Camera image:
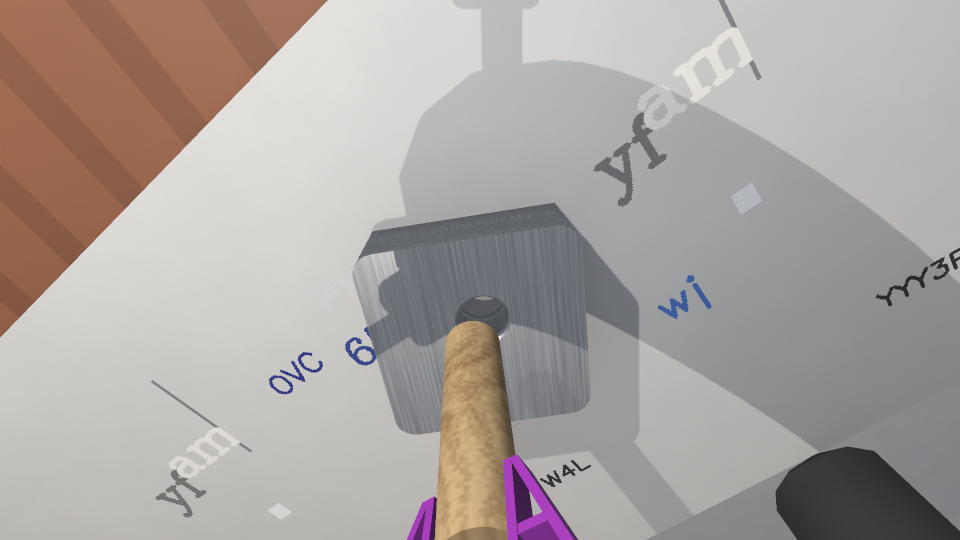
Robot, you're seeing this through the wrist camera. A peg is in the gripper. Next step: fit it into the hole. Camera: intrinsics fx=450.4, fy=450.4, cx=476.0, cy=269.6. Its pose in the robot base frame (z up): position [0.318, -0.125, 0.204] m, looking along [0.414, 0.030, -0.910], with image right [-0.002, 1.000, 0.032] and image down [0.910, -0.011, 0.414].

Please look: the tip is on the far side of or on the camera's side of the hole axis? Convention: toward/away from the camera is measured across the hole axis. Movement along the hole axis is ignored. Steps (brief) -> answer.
Tip at (472, 342), hole at (483, 320)
Gap along the axis ≈ 26.9 mm
Pushed straight in, it lands at (471, 307)
Its miss has a component of 14.2 px towards the camera
Scale that way ≈ 2.03 px/mm
Offset = 14.2 / 2.03 = 7.0 mm
Answer: camera's side
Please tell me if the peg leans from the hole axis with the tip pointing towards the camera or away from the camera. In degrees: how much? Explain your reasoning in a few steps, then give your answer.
If it were straight, the peg would be seen about 34° from end-on
It's seen about 34° from end-on
Its back end leans 34 - 34 = 0°
Answer: 0°
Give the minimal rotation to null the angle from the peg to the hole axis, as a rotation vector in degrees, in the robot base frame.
[0, 0, 0]
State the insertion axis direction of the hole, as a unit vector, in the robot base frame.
[0.00, 0.00, -1.00]
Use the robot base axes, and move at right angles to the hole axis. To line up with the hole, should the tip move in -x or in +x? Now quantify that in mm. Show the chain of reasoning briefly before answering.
Move right ≈ 4.8 mm, along [-0.06, 1.00, 0.00]
Move away from the camera ≈ 7.0 mm, along [1.00, 0.06, 0.00]
x: 4.8 × -0.06 + 7.0 × 1.0 = 6.7 mm
Answer: 6.7 mm +x
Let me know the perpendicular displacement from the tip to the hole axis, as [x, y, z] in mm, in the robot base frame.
[6.7, 5.2, 0.0]
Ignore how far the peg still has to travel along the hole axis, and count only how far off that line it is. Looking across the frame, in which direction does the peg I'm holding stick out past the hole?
To the left.
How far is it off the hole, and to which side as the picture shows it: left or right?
4.8 mm to the left
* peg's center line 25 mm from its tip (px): (474, 386)
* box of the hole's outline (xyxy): [457, 297, 509, 342]
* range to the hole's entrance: 19.6 cm
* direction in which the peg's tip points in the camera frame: [-0.03, -0.41, 0.91]
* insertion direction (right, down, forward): [-0.03, -0.41, 0.91]
